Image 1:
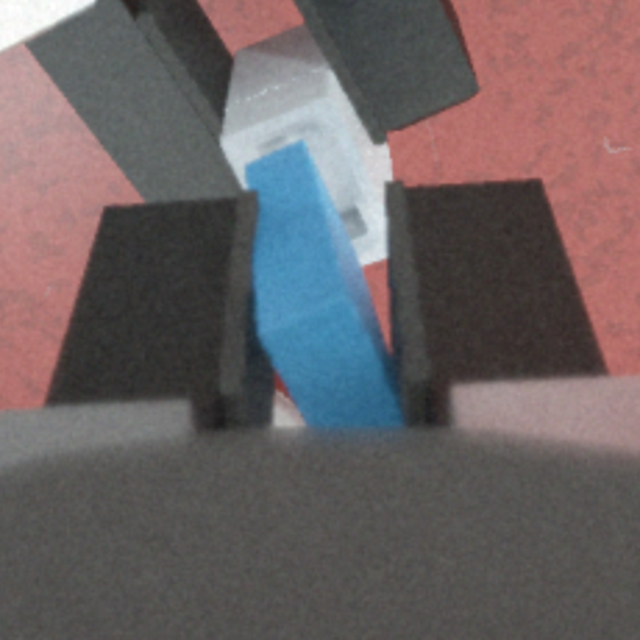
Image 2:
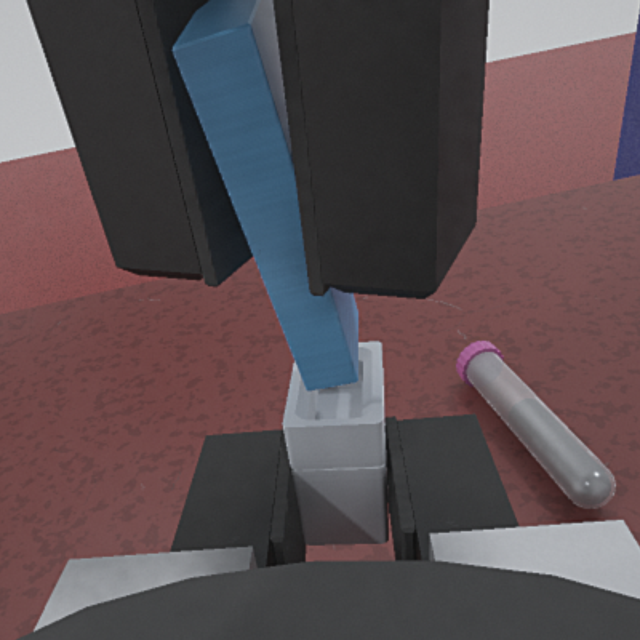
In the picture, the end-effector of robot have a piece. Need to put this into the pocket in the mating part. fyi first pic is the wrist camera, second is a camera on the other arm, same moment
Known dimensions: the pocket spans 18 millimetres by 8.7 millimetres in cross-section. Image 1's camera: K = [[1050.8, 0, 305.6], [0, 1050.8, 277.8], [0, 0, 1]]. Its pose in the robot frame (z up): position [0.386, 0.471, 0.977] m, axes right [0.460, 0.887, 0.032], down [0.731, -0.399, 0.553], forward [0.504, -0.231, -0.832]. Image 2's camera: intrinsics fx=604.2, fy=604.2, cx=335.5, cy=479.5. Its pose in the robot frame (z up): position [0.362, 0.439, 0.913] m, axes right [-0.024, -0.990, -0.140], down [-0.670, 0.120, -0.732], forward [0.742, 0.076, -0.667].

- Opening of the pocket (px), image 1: x=313, y=197
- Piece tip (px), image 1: x=302, y=212
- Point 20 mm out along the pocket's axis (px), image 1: x=313, y=289
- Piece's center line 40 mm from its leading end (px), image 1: x=338, y=373
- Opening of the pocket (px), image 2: x=335, y=380
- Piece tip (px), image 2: x=333, y=350
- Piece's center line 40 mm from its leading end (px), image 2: x=237, y=56
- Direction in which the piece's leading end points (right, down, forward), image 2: [0.25, 0.63, 0.74]
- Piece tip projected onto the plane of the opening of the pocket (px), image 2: x=337, y=388
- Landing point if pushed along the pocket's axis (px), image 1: x=302, y=183

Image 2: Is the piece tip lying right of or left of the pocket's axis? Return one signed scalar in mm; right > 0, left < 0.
0

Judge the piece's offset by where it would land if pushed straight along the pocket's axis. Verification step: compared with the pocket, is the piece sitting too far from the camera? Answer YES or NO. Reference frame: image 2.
NO

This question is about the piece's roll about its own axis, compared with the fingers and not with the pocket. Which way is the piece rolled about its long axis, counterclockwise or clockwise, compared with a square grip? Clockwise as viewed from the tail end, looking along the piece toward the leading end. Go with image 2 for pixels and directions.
Counterclockwise

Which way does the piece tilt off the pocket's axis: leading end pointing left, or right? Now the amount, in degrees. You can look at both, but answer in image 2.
Right, 10°

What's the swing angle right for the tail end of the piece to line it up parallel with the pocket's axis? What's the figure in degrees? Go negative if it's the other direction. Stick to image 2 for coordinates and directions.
10

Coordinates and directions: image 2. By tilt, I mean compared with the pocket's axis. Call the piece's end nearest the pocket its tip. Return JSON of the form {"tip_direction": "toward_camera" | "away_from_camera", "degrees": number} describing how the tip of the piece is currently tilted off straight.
{"tip_direction": "away_from_camera", "degrees": 7}
